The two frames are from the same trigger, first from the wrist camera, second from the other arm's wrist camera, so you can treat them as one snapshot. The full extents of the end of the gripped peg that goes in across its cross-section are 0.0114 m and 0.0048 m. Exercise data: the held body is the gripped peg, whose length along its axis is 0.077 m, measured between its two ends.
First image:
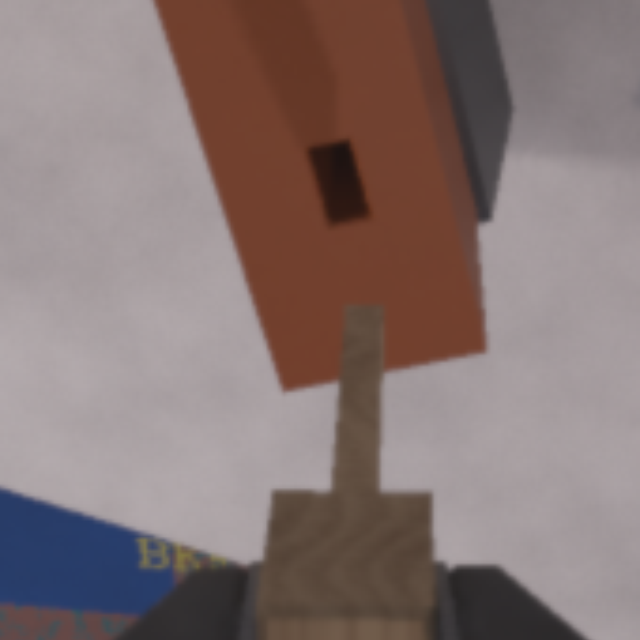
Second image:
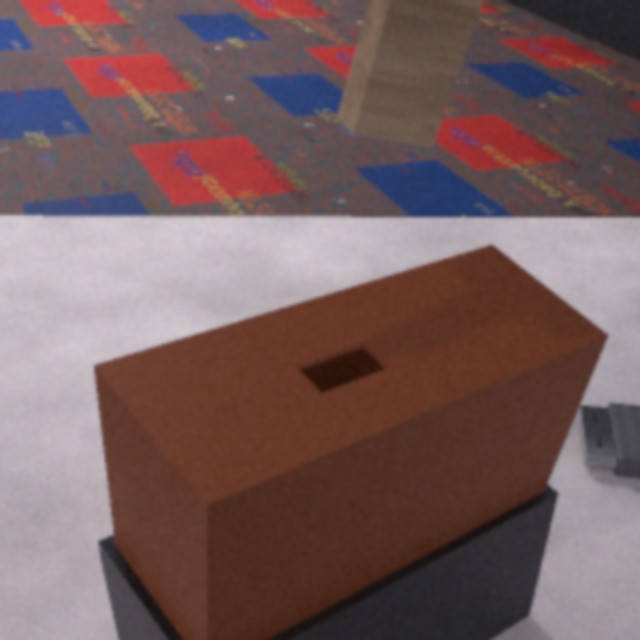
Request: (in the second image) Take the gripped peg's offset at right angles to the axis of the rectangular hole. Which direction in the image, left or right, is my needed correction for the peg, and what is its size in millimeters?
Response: Left, 1.0 mm
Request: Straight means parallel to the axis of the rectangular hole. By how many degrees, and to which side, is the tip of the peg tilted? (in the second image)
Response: 9° to the left
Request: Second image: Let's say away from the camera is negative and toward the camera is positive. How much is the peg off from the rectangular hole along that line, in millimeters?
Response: +3.6 mm
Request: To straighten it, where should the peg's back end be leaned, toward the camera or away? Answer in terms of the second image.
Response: It should be leaned toward the camera.
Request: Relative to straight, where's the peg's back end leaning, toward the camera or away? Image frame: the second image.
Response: It's leaning away from the camera.
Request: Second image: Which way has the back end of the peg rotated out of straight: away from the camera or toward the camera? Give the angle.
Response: Away from the camera, 6°
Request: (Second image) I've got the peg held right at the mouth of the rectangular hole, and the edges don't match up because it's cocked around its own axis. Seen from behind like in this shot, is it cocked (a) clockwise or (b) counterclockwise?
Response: a
